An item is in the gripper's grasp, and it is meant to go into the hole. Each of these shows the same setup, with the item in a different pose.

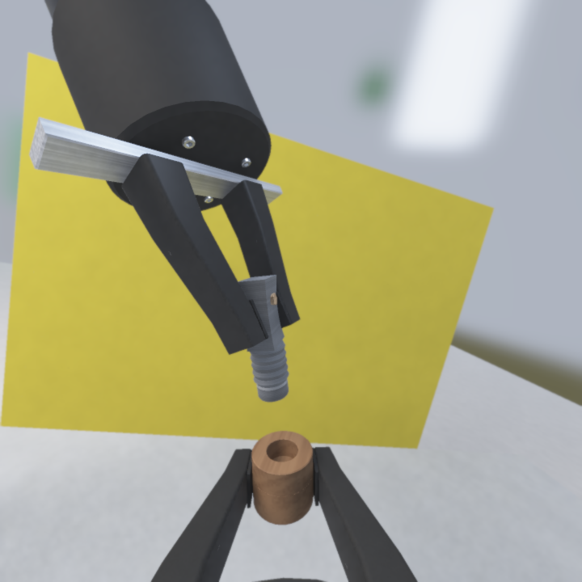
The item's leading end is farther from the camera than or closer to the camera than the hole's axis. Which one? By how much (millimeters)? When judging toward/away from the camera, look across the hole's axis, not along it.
farther, 4 mm
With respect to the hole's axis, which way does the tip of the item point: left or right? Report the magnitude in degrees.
right, 6°
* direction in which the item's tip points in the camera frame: [0.12, 0.98, 0.15]

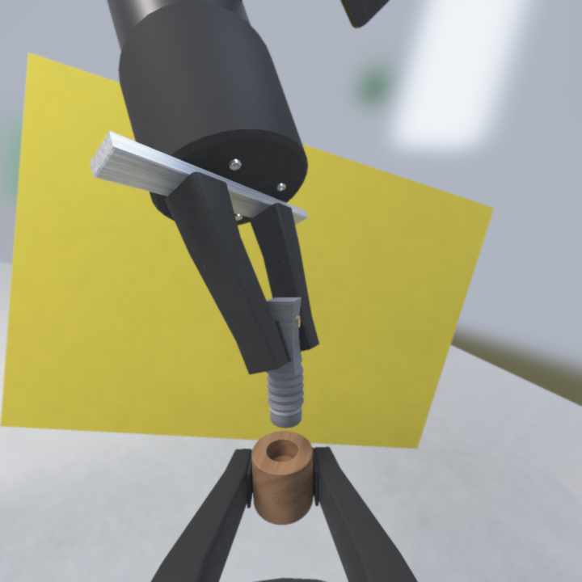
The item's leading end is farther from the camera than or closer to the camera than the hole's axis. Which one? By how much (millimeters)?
closer, 1 mm
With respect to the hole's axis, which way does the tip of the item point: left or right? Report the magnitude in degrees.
0°
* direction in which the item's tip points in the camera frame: [0.02, 1.00, 0.07]

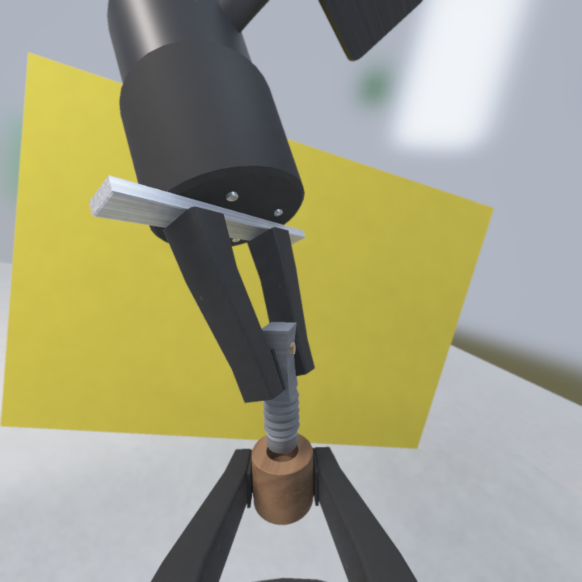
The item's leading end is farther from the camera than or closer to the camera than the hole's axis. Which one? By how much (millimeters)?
0 mm
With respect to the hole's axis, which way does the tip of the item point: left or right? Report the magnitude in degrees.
0°
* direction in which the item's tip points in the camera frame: [0.03, 1.00, 0.08]

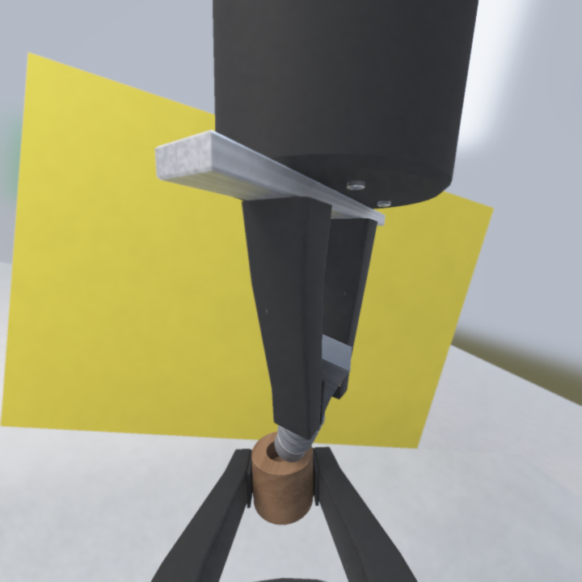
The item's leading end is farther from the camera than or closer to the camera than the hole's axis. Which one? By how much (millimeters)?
closer, 3 mm
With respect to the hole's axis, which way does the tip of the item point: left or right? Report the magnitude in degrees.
left, 19°
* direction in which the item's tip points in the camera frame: [-0.32, 0.88, 0.36]

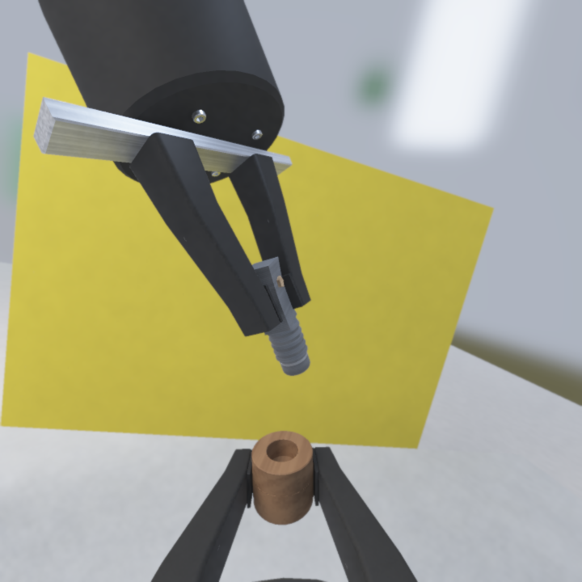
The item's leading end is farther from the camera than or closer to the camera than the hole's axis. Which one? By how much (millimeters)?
farther, 13 mm
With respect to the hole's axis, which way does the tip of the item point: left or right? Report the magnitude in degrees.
right, 16°
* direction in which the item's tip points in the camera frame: [0.30, 0.91, 0.28]

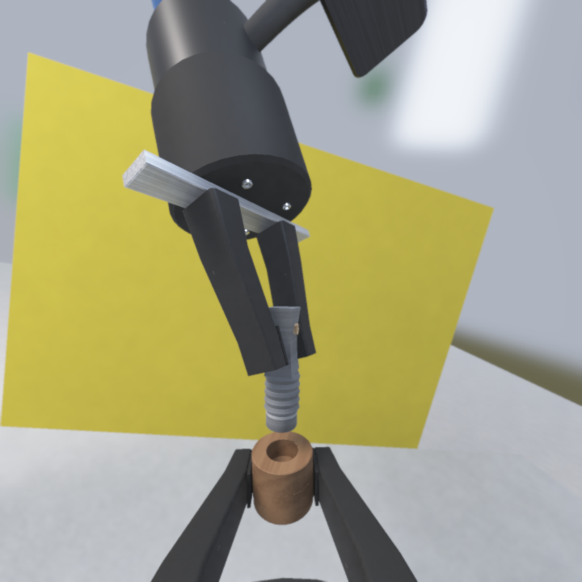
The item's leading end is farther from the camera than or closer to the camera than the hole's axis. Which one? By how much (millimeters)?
farther, 2 mm
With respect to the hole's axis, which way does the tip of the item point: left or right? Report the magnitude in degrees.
left, 3°
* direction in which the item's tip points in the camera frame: [-0.02, 1.00, -0.01]

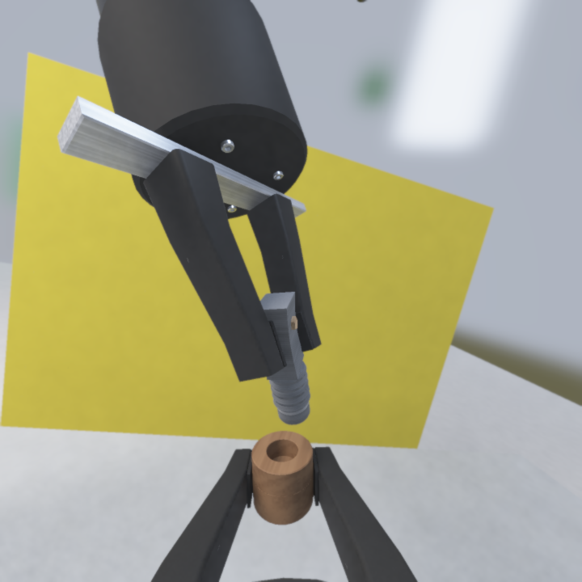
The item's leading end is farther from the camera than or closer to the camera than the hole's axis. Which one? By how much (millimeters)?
closer, 2 mm
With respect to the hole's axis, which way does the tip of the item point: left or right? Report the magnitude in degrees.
right, 7°
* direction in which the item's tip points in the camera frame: [0.14, 0.94, 0.32]

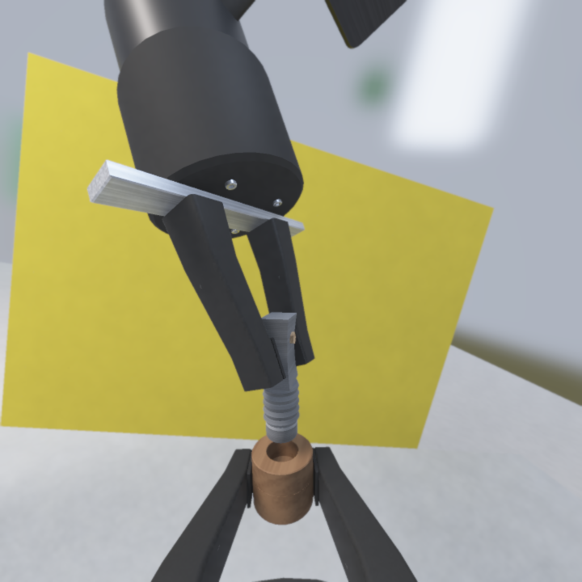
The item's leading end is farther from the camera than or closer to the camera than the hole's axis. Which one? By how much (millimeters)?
0 mm
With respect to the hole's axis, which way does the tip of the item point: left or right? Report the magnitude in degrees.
0°
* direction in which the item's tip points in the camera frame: [0.02, 1.00, 0.07]
